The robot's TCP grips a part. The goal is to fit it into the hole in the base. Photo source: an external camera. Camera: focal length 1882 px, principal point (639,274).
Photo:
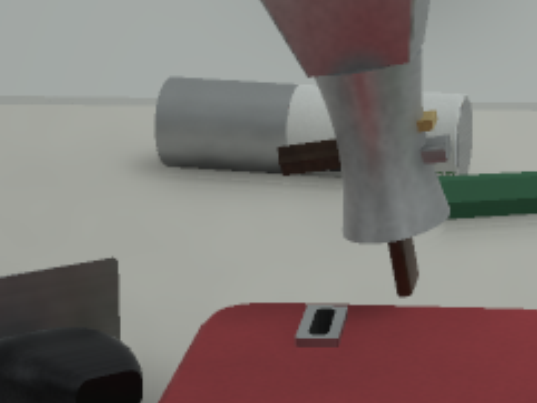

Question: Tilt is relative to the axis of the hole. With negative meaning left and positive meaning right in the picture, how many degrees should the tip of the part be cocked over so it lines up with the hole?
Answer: -11°

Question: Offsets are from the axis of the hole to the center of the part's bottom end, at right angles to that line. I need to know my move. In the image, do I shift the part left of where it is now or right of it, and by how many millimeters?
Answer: Left of it, 11.3 mm

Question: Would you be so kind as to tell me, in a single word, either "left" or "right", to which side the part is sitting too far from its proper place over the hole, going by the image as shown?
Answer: right

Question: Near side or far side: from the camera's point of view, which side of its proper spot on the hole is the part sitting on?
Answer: Far side

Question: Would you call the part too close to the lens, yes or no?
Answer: No

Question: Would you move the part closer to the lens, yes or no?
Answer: Yes
